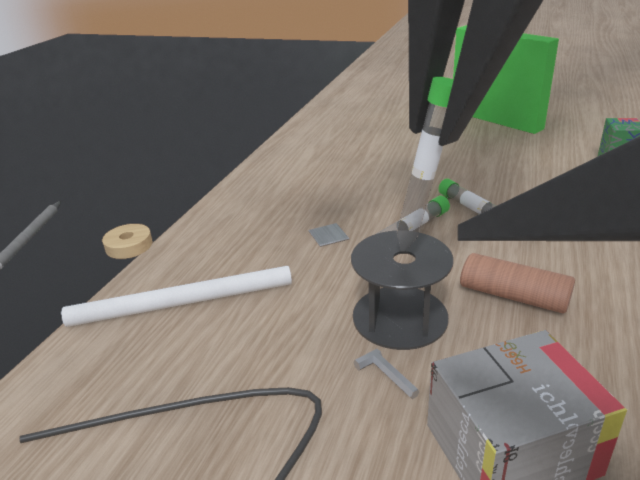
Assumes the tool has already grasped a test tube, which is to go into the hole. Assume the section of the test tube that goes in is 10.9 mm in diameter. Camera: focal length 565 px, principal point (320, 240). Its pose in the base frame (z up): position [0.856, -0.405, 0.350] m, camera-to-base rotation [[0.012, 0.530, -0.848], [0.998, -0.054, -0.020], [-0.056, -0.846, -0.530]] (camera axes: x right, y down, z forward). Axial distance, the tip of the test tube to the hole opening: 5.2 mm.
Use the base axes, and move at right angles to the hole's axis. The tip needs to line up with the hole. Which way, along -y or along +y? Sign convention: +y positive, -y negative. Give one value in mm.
+1.0

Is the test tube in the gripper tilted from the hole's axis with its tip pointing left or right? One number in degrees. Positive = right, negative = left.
-11

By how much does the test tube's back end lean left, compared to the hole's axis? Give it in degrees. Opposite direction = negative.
-11

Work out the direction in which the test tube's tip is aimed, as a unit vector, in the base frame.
[-0.02, -0.19, -0.98]

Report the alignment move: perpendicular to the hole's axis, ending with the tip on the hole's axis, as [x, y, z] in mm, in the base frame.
[-0.9, 1.0, 0.0]

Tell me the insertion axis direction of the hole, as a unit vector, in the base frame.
[0.00, 0.00, -1.00]
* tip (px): (403, 250)
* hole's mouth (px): (404, 257)
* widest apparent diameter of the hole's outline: 23 px
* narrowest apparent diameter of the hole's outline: 12 px
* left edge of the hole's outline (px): (393, 256)
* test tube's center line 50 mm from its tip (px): (426, 162)
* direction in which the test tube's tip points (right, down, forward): [-0.14, 0.83, 0.54]
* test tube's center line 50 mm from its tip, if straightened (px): (405, 161)
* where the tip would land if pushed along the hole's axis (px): (402, 258)
